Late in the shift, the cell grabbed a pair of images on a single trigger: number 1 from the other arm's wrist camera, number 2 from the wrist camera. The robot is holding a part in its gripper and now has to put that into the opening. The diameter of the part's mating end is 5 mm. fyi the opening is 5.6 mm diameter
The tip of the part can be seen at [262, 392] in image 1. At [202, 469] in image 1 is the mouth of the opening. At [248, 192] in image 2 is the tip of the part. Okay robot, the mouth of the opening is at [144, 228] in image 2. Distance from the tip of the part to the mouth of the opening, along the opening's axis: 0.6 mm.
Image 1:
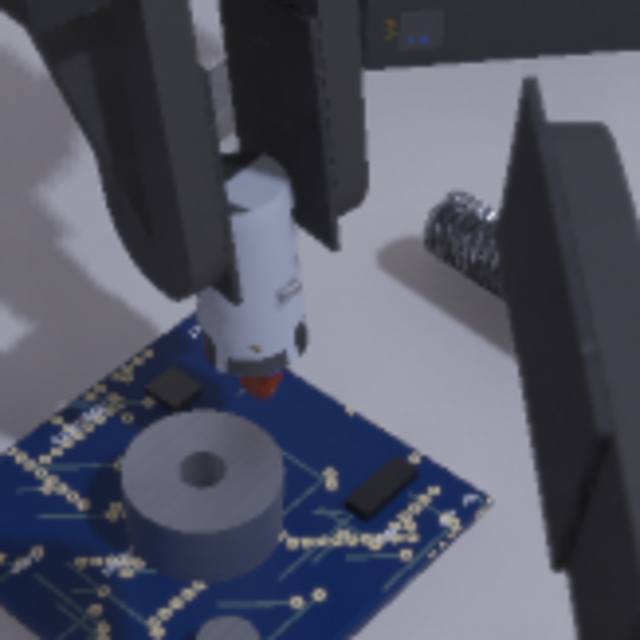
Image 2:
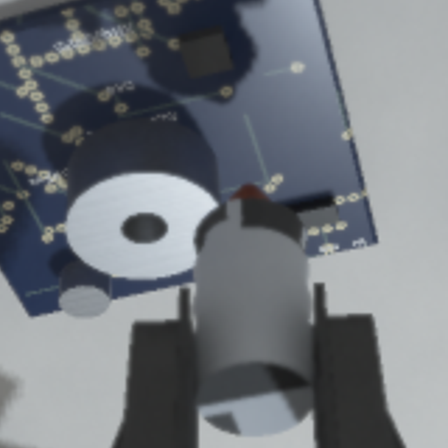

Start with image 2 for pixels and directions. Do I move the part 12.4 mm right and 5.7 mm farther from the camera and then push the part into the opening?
Not yet. That move goes the wrong way. Swing the part's rear end 3.0° right and 5.6° farther from the camera, pivoting on its tip. Move the part 12.4 mm left and 5.7 mm farther from the camera. Then guide it straight in.

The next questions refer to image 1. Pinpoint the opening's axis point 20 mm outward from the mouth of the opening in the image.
[197, 345]

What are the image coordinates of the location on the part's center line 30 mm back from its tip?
[234, 190]

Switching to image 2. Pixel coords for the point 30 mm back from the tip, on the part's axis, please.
[255, 392]

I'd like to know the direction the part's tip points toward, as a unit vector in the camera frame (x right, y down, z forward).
[-0.01, -0.76, 0.65]

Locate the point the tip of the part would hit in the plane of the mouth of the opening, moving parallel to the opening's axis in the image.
[248, 188]

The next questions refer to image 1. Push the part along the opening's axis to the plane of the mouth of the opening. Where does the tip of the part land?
[262, 395]
